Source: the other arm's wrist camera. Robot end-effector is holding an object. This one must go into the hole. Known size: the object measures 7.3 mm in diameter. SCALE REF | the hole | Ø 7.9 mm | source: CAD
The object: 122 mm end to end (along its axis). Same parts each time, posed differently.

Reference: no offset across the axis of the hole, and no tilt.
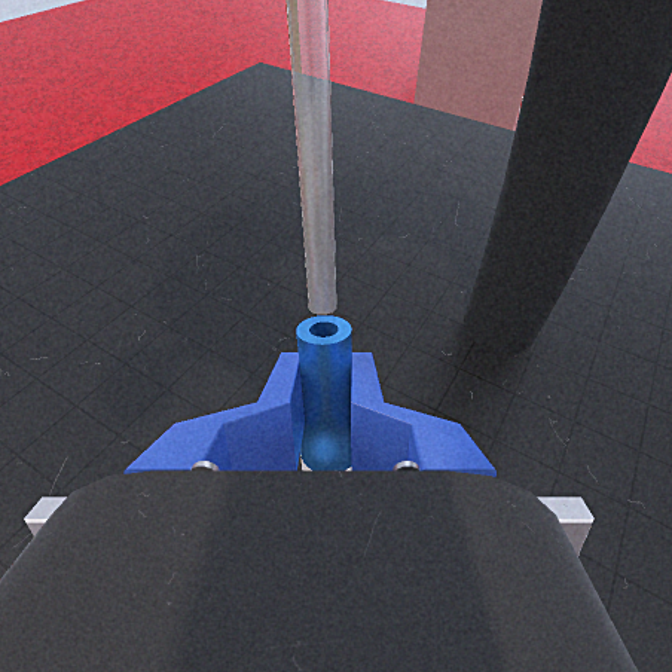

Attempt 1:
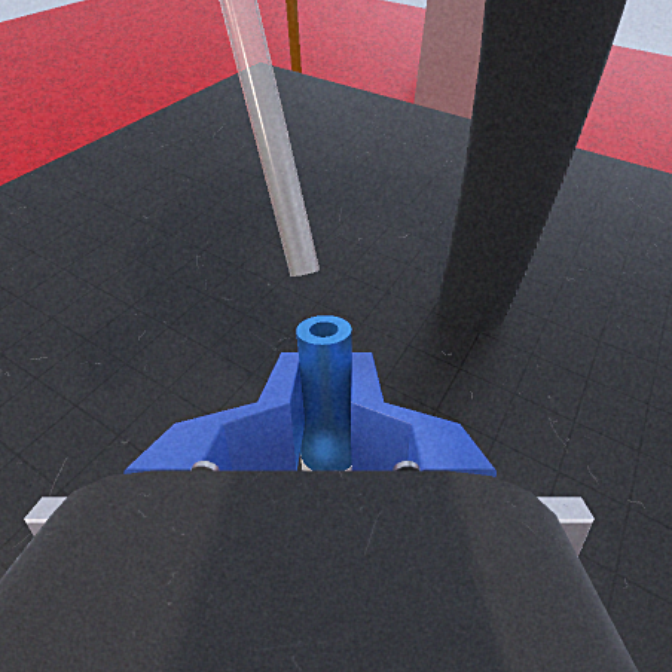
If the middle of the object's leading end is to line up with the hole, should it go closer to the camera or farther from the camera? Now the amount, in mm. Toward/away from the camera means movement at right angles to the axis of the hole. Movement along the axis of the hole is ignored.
1 mm farther

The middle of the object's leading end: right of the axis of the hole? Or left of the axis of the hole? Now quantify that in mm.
4 mm left
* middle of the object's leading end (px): (305,272)
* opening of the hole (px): (323,329)
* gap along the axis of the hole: 17 mm

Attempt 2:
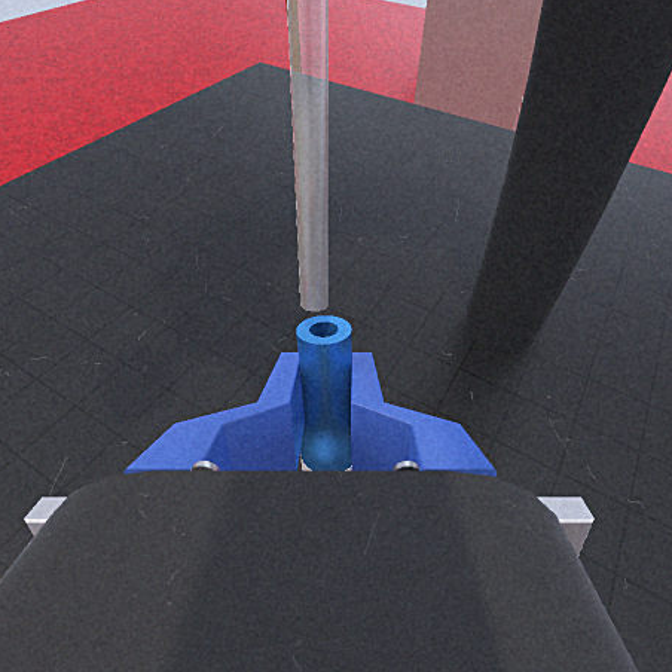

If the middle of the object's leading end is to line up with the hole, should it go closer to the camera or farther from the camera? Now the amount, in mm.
0 mm

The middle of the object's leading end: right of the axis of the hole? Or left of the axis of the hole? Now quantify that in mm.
2 mm left
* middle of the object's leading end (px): (314,304)
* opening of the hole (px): (323,329)
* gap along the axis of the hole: 8 mm

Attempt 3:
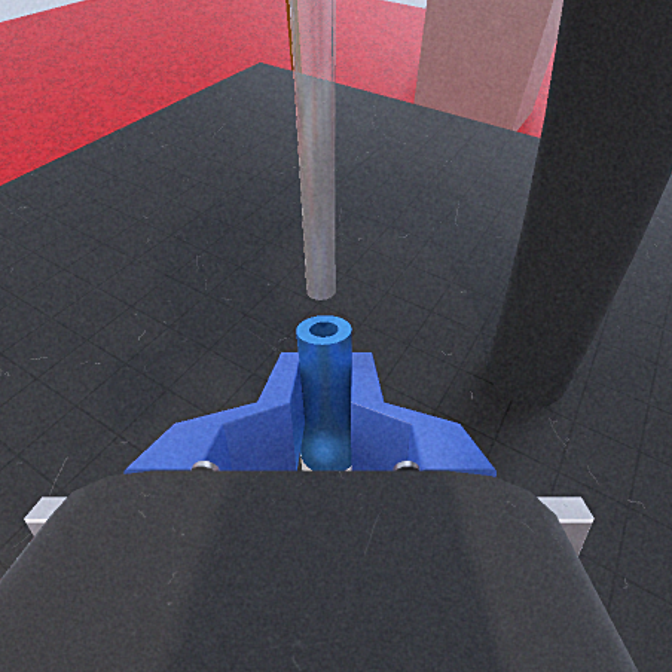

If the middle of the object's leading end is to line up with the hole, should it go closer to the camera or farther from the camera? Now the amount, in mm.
0 mm

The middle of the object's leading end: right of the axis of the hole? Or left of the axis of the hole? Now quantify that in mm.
0 mm
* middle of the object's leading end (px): (321,291)
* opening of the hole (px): (323,329)
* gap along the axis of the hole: 11 mm

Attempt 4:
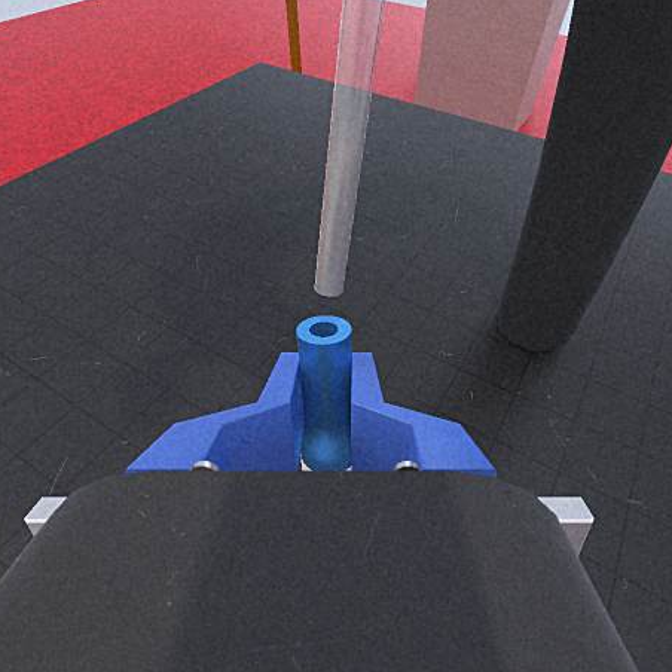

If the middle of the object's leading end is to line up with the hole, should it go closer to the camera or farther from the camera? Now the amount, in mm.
1 mm closer

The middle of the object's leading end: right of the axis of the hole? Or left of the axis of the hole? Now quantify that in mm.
2 mm right
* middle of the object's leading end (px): (328,289)
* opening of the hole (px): (323,329)
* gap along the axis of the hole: 11 mm

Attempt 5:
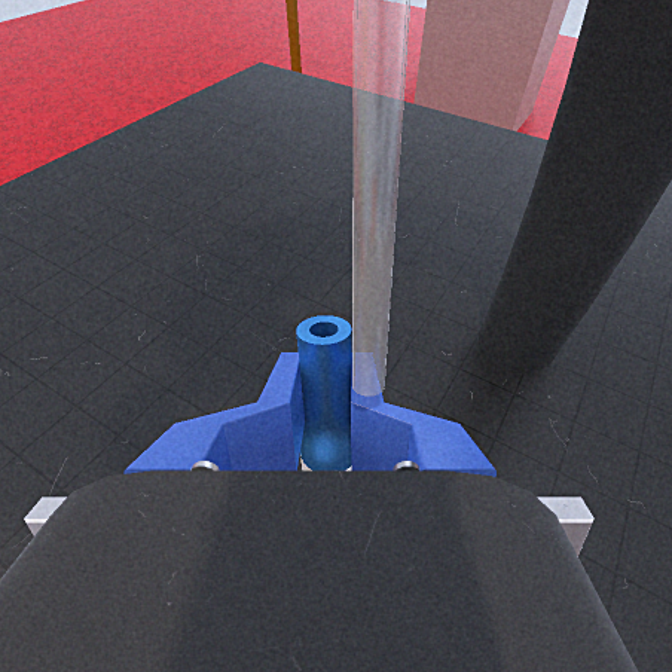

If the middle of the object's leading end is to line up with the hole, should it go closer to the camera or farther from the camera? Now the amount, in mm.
25 mm farther

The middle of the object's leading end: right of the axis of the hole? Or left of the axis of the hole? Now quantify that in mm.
11 mm right
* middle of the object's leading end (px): (368,385)
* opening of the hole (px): (323,329)
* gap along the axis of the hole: 1 mm
